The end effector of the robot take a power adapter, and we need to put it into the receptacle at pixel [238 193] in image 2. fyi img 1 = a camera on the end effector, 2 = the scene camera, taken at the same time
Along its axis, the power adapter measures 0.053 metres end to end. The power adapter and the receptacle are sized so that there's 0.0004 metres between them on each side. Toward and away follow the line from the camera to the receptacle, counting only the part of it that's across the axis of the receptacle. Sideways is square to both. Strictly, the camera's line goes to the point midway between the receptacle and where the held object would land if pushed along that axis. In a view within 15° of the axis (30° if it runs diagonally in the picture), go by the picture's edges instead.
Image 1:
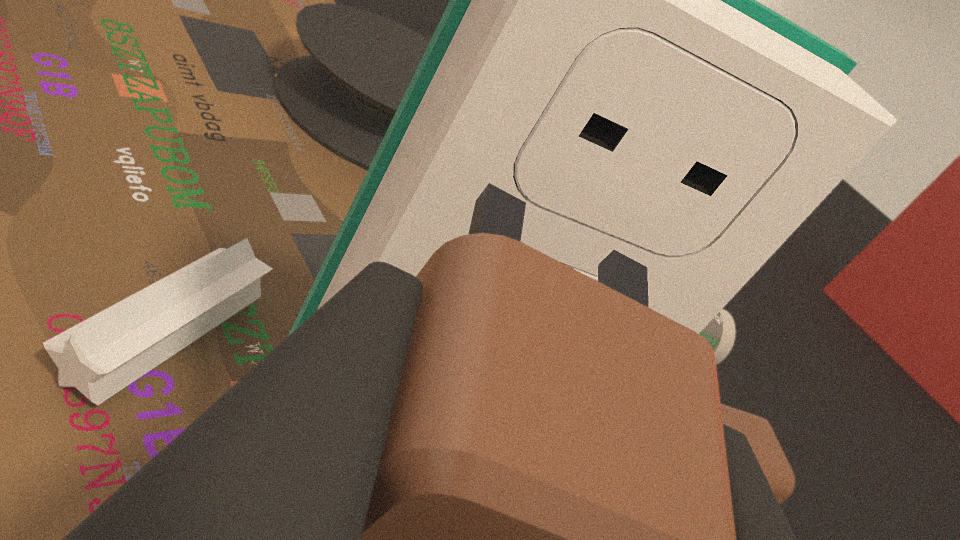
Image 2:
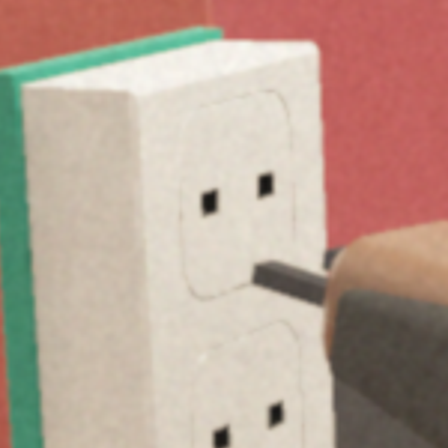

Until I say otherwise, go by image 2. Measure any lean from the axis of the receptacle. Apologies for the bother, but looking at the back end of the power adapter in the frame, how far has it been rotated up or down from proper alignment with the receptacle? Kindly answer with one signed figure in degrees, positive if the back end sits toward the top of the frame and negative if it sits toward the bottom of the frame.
-13°

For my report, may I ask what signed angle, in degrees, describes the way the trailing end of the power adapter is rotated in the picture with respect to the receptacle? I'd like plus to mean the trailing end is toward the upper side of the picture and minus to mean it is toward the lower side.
-13°

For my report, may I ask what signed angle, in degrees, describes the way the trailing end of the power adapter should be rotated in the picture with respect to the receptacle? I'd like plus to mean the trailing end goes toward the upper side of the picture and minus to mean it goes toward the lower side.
+13°

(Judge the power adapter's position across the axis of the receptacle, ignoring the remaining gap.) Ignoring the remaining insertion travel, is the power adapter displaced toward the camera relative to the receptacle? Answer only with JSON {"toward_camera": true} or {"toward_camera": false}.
{"toward_camera": true}

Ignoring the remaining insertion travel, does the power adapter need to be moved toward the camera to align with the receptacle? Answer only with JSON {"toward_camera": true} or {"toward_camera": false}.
{"toward_camera": false}

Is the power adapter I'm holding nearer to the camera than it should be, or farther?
It's nearer than it should be.

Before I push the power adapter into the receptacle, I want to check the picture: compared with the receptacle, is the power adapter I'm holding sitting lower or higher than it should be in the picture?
lower

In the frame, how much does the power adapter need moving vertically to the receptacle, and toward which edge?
12.4 mm, toward the top edge

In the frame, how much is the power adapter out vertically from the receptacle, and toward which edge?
12.4 mm, toward the bottom edge

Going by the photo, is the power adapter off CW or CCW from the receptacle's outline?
It's off 2° CW.

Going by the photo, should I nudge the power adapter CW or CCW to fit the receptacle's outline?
Nudge it 2° CCW.

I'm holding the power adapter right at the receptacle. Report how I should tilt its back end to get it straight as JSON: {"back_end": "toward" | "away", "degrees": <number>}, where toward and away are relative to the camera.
{"back_end": "away", "degrees": 6}
